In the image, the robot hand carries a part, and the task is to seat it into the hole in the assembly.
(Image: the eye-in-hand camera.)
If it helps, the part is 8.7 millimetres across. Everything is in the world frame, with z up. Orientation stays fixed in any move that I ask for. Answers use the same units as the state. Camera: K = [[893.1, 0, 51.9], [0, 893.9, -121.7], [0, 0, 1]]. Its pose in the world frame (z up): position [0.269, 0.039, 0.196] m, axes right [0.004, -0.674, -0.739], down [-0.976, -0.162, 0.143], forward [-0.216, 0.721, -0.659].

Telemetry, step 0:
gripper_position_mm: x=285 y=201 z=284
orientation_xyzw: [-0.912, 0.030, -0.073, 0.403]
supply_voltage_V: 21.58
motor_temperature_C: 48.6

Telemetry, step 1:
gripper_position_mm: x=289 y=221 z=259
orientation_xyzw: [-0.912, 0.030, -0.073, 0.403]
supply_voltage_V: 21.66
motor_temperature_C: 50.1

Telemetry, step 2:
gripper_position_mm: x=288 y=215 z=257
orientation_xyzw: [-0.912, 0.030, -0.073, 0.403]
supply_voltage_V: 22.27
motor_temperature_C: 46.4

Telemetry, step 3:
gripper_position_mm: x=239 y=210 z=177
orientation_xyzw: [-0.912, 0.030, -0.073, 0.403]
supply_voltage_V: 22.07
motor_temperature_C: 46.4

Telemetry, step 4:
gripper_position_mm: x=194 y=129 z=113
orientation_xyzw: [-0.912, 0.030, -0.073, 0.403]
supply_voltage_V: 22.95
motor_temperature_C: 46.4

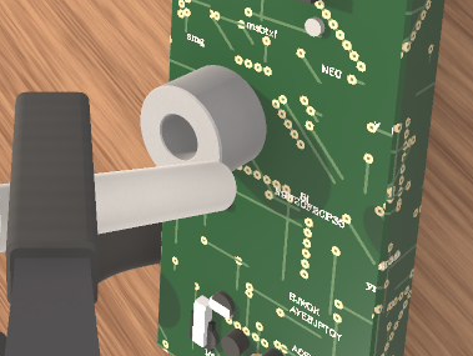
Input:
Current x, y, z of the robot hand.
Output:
x=194 y=129 z=113

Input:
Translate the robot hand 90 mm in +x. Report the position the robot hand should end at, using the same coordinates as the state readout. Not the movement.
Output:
x=284 y=129 z=113

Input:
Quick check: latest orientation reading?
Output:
[-0.912, 0.030, -0.073, 0.403]

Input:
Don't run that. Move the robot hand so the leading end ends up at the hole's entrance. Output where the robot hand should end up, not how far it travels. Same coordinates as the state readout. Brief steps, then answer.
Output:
Now at x=194 y=129 z=113
Move by x=1 y=14 z=-7
x: 194 + 1 = 195
y: 129 + 14 = 143
z: 113 - 7 = 106
Final answer: x=195 y=143 z=106

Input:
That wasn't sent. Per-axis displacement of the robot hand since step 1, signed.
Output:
x=-95 y=-92 z=-146
